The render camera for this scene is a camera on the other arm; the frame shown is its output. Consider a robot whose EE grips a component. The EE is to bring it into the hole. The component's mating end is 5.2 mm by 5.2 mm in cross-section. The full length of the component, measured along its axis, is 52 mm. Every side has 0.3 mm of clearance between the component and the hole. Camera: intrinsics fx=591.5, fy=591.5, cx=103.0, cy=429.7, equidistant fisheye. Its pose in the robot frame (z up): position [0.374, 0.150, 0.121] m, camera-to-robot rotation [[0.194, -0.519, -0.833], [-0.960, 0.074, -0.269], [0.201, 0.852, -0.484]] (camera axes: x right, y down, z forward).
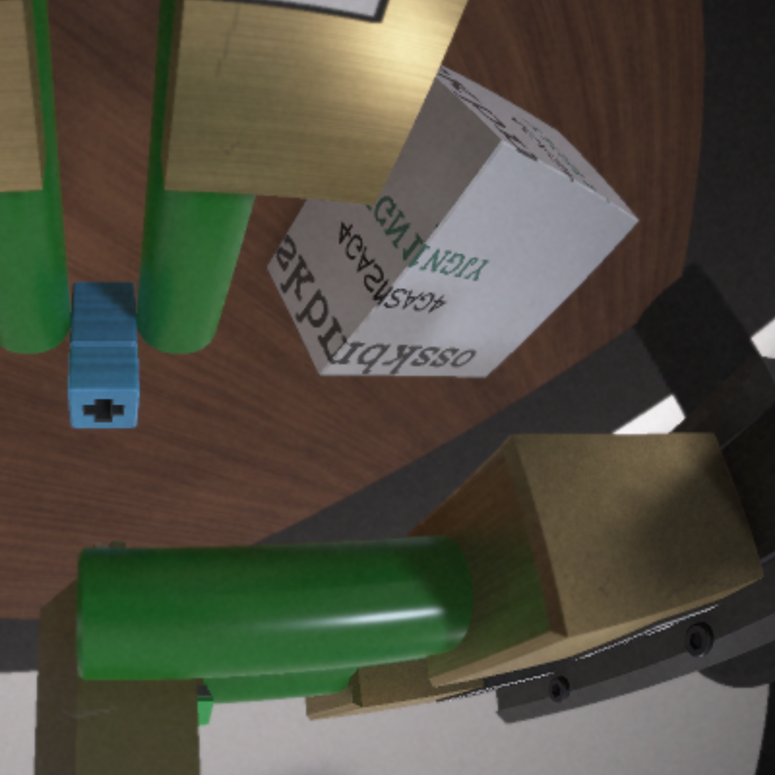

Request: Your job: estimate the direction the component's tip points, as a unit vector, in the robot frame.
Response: [-0.03, -0.21, -0.98]

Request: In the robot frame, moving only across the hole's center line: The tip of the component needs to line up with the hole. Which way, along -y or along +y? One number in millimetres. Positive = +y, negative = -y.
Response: 0.5

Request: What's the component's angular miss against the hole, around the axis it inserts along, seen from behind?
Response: 23 degrees clockwise

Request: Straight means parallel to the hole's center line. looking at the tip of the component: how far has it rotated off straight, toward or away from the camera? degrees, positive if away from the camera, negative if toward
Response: +2°

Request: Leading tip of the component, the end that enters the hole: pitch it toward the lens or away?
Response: Toward the lens

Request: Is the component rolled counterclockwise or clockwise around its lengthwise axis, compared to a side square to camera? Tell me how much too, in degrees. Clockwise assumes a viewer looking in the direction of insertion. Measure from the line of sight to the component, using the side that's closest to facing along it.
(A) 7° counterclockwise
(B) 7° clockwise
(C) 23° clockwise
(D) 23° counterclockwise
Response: C

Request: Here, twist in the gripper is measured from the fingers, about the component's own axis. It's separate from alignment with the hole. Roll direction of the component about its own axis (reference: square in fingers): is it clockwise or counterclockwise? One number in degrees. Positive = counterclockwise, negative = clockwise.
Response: -23

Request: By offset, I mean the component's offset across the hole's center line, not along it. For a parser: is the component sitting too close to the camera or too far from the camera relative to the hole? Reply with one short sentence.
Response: It is too close to the camera.

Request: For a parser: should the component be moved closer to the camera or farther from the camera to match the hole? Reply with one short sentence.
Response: It should be moved farther from the camera.

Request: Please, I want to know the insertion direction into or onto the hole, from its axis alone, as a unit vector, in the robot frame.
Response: [0.00, -0.20, -0.98]

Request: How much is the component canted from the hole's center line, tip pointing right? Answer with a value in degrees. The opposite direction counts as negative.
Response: 0
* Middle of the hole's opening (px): x=103, y=410
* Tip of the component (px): x=111, y=547
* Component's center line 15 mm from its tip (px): x=112, y=660
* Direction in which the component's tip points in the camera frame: [0.00, -0.83, 0.56]
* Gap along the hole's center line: 23.3 mm
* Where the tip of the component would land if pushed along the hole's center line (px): x=110, y=400
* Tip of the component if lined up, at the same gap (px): x=103, y=554
